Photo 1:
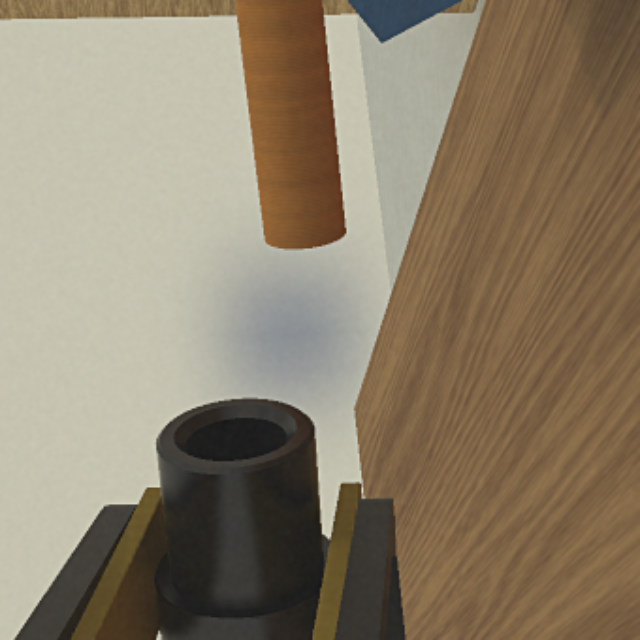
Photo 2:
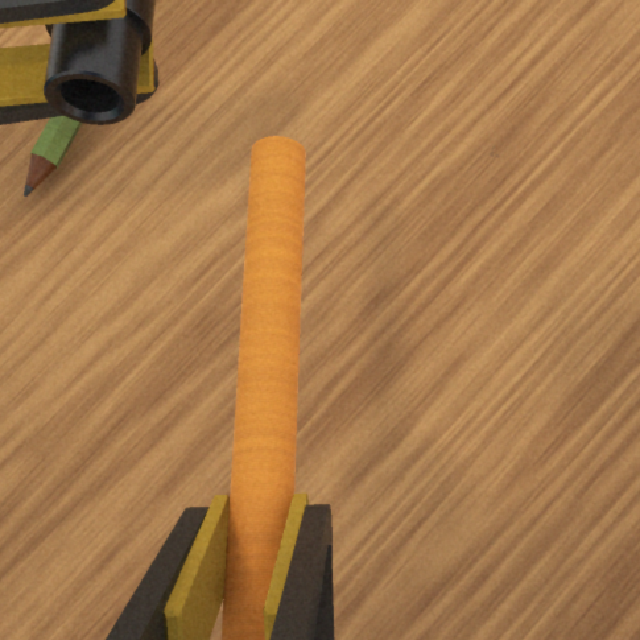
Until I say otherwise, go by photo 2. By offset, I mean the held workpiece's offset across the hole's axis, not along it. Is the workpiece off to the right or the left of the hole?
It's off to the right.
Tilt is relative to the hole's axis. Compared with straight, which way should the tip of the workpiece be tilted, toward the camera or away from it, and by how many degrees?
Toward the camera, 2°
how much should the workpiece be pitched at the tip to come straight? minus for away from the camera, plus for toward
+2°
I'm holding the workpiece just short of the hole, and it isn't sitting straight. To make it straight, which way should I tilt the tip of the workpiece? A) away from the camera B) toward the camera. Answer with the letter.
B
